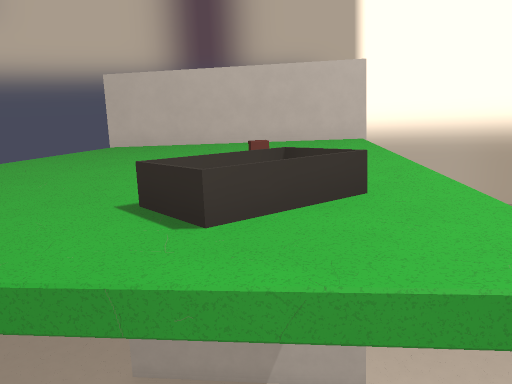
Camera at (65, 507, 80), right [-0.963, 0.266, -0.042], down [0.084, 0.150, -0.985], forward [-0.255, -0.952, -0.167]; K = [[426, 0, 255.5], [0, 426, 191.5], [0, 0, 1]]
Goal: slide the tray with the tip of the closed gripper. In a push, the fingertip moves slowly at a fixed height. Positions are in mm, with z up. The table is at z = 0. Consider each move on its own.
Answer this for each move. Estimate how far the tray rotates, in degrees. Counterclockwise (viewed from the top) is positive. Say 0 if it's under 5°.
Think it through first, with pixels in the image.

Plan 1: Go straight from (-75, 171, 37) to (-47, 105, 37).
Center of mass: (255, 185)
Path: (310, 168) to (259, 163)
The line of the push goes through the center of mass.
That leaves almost no lever to turn it.
Answer: 0

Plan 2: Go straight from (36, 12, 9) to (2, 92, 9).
Center of mass: (255, 185)
Path: (168, 186) to (208, 194)
Looking along the push, its line passes 41 mm right of the center of mass.
Pushing on the right turns it counterclockwise.
Answer: 20

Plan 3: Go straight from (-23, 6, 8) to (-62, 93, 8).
Center of mass: (255, 185)
Path: (217, 181) to (271, 189)
Looking along the push, its line passes 18 mm left of the center of mass.
Pushing on the left turns it clockwise.
Answer: -20
